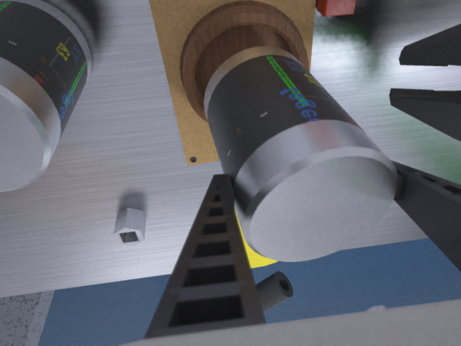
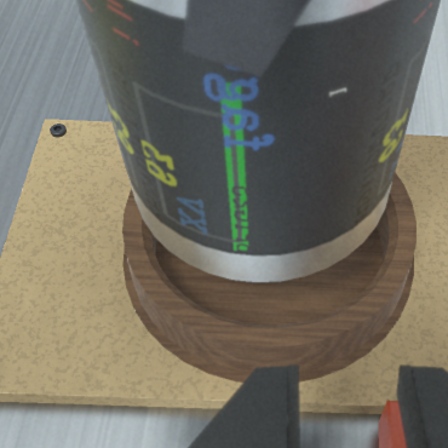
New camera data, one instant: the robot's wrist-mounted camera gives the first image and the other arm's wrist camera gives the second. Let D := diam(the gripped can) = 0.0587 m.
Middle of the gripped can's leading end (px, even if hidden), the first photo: [255, 98]
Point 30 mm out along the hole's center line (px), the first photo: [256, 105]
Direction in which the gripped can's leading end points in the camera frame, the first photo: [-0.22, -0.65, 0.73]
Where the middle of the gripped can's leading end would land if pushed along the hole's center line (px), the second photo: [261, 222]
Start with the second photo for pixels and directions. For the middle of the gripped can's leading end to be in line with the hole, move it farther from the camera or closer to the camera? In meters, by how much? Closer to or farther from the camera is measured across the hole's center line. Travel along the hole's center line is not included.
Farther, 0.0019 m
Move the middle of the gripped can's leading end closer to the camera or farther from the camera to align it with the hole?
Farther
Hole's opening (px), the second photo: [271, 216]
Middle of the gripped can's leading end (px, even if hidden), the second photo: [262, 173]
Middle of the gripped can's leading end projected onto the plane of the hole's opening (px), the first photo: [250, 83]
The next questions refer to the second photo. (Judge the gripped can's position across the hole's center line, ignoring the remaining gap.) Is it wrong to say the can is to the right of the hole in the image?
Yes
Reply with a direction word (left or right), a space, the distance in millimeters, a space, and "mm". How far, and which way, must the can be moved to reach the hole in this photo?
right 2.3 mm
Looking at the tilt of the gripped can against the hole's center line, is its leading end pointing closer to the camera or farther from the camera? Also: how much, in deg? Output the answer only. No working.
Farther, 5.7°
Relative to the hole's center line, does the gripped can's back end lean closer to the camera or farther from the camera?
Closer
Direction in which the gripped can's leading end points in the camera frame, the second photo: [-0.03, 0.50, 0.87]
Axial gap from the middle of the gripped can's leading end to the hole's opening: 0.0182 m
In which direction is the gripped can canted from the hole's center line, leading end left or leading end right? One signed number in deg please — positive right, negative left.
+0.9
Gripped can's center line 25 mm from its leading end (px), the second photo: [261, 98]
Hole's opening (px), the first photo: [247, 80]
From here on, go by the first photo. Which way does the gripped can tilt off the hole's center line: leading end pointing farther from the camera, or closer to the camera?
Closer
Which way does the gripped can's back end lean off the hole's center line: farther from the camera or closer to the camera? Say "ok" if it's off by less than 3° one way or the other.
ok
